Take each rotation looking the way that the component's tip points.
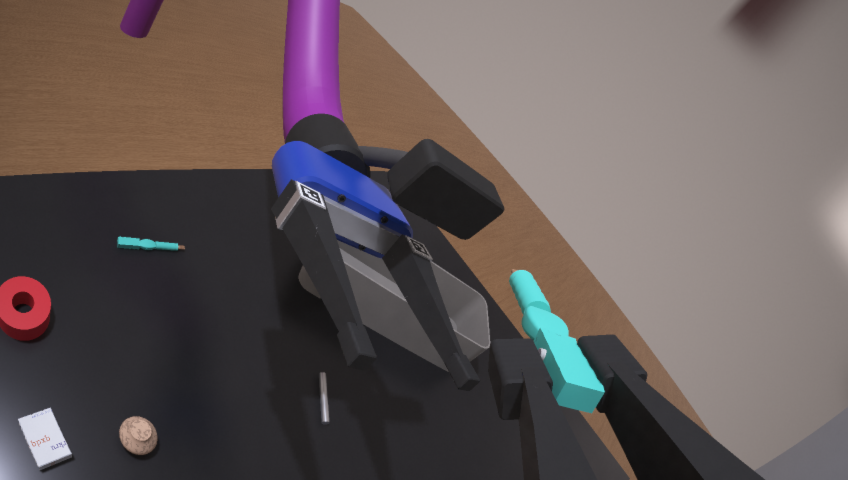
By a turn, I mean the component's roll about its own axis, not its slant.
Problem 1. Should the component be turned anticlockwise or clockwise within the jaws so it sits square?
Anticlockwise
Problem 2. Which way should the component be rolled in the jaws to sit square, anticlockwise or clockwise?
Anticlockwise
